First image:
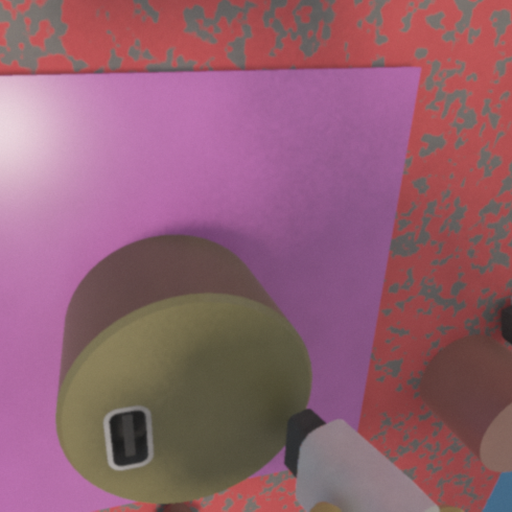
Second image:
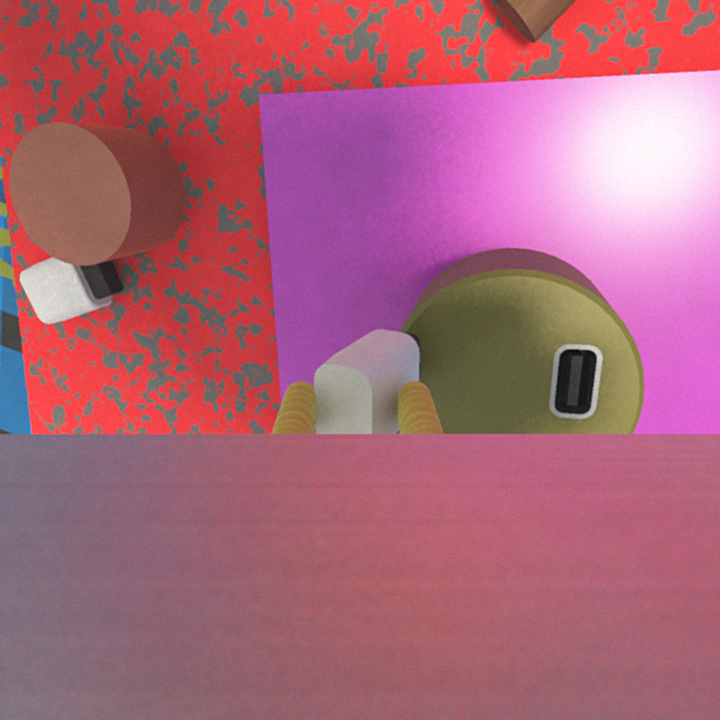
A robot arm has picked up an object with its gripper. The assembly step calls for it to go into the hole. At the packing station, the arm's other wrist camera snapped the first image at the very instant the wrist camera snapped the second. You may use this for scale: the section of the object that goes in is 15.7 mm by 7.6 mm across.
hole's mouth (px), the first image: (129, 438)
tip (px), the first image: (297, 436)
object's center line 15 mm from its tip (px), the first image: (345, 486)
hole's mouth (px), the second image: (575, 382)
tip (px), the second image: (405, 363)
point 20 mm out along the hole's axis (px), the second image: (587, 417)
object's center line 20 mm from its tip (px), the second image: (366, 394)
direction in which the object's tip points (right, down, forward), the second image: [0.48, -0.33, 0.82]
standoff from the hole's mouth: 4.7 mm
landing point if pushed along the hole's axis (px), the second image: (408, 357)
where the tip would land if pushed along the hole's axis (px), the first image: (289, 421)

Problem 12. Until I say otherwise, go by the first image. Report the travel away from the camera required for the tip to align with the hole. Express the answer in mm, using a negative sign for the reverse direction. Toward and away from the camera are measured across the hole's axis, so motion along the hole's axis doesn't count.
-13.6

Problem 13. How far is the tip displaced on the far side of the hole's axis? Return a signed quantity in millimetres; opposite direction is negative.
+13.6
